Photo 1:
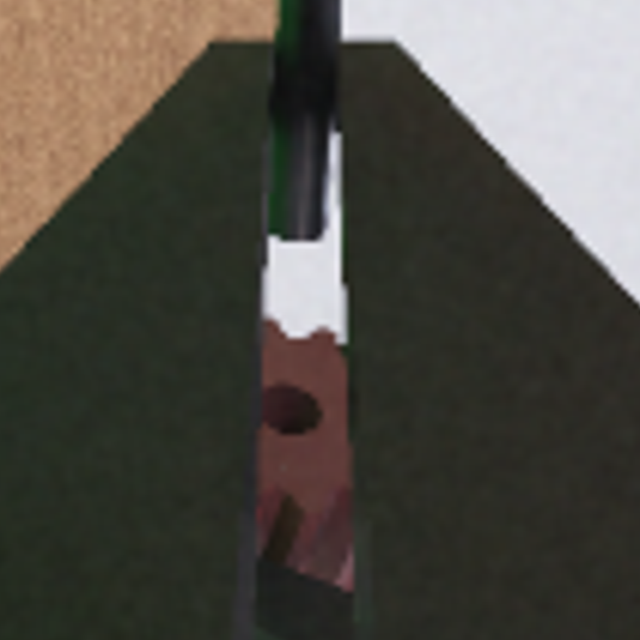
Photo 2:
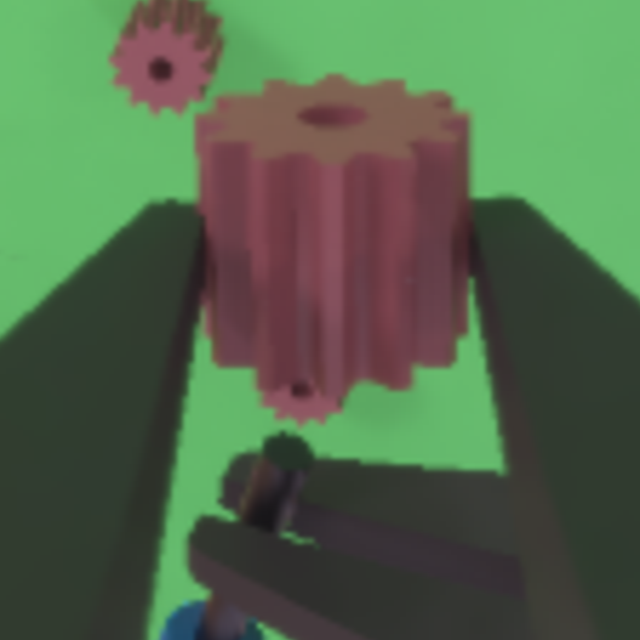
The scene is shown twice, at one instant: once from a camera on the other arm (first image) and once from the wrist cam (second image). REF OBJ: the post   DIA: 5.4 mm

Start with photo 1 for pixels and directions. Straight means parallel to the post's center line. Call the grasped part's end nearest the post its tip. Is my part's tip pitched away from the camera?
No.
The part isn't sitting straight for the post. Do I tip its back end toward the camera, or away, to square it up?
Toward
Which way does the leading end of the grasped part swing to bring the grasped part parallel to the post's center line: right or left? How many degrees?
Left, 10°
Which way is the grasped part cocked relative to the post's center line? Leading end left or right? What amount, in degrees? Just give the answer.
Right, 10°
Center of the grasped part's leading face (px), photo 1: [287, 409]
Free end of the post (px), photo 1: [296, 231]
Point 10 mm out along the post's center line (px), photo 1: [290, 333]
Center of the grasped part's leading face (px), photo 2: [335, 334]
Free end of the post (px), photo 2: [288, 451]
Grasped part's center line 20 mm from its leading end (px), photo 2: [333, 136]
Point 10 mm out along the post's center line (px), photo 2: [312, 386]
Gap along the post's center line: 17.6 mm
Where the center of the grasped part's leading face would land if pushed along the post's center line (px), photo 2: [290, 453]
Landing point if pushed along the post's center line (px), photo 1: [298, 232]
